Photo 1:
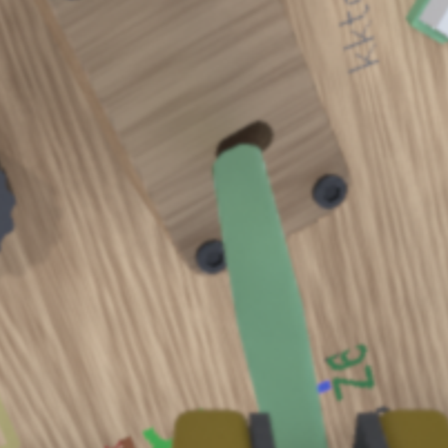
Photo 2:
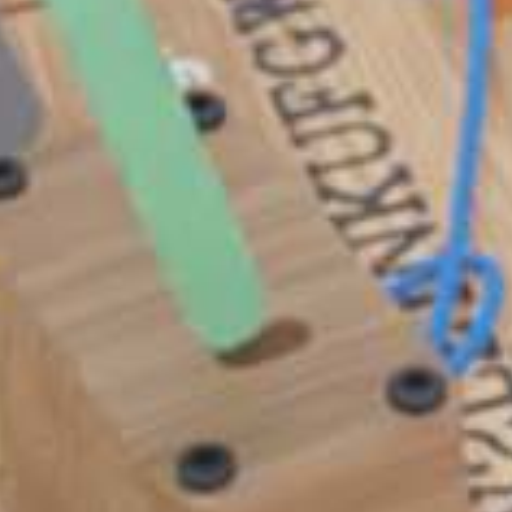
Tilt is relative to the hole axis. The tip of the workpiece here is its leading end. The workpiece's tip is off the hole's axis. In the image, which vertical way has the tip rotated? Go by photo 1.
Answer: Up

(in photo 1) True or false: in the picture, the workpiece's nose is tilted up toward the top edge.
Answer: True

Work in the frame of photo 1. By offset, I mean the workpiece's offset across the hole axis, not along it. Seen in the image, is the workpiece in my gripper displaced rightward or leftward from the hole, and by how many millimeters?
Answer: Leftward, 2.6 mm

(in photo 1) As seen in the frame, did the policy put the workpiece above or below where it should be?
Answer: Below

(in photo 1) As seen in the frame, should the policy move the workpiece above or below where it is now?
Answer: Above

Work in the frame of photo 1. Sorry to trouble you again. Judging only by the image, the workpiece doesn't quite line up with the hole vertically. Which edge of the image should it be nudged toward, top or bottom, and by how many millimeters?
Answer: Top, 1.0 mm

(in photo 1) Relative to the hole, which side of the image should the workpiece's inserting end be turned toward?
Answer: Left
